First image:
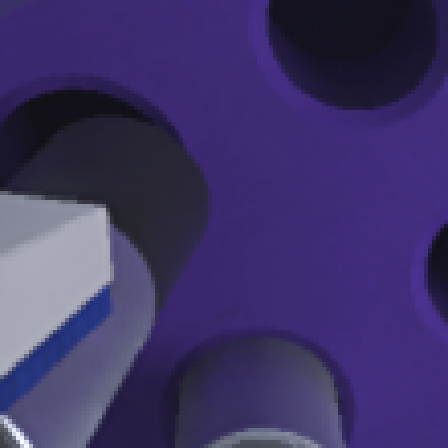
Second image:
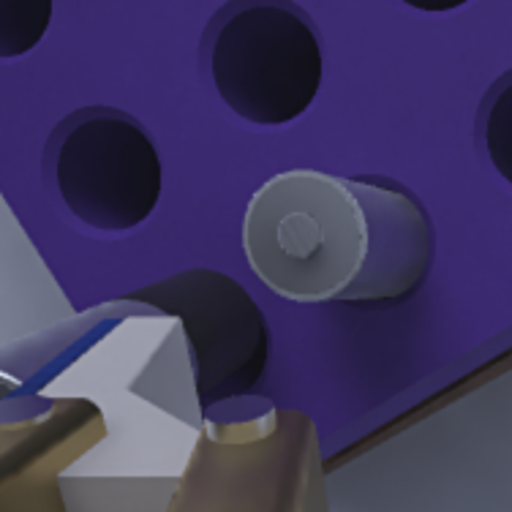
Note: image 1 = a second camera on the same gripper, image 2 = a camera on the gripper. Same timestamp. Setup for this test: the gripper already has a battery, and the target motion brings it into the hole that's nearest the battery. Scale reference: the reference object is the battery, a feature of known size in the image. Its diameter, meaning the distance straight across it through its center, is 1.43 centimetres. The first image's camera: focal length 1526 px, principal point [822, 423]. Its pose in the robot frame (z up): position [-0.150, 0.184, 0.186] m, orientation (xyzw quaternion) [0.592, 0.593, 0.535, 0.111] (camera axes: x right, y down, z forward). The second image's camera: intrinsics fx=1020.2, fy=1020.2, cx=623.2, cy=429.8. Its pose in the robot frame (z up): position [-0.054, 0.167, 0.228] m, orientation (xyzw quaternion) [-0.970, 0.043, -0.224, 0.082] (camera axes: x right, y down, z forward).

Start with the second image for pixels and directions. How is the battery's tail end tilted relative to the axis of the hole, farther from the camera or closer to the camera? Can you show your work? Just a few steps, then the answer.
Tip at [206, 321]
10 mm back along its center line: [175, 339]
If it were straight, that would be at [165, 325]
The difference has a component of 6.3 px closer to the camera
At about 7.68 px/mm, that's 6.3 / 7.68 = 0.8 mm
Its tail end leans asin(0.8 / 10) = 5° that way, so its tip points farther from the camera
So: closer

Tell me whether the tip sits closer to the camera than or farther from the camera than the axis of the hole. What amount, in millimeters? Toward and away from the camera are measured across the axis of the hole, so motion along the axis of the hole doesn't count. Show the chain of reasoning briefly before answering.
The second image: tip at [206, 321], hole at [210, 345]
The first image: tip at [124, 195], hole at [83, 176]
Let g be the gap along the axis, d the offset away from the second image's camera, and s the offset downward in the second image
s ≈ -3.2 mm
In the second image it looks -0.1 mm out along the axis: 0.47 g + 0.88 d + 0.02 s = -0.1
In the first image it looks 0.3 mm out along the axis: 0.25 g - 0.86 d + 0.45 s = 0.3
Solving: g = 2.4 mm, d = -1.3 mm
So: 1.3 mm closer

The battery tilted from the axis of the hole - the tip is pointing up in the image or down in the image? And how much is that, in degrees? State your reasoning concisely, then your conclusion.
Tip at [206, 321]
10 mm back along its center line: [175, 339]
If it were straight, that would be at [165, 325]
The difference has a component of 15.3 px down in the image
At about 8.23 px/mm, that's 15.3 / 8.23 = 1.9 mm
Its tail end leans asin(1.9 / 10) = 11° that way, so its tip points up in the image
So: 11 degrees up
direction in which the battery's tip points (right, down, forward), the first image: [-0.15, -0.47, 0.87]
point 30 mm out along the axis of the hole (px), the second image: [68, 363]
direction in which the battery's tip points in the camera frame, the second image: [0.00, -0.32, 0.95]
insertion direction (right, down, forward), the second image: [0.10, -0.14, 0.98]
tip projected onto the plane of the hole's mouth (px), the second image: [215, 321]
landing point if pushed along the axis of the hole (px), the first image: [126, 188]

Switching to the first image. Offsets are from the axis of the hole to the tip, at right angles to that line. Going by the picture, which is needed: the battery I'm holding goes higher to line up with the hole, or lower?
higher

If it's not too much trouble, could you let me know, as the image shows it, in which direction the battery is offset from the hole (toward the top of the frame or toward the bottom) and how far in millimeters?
Toward the bottom of the frame, 1.3 mm
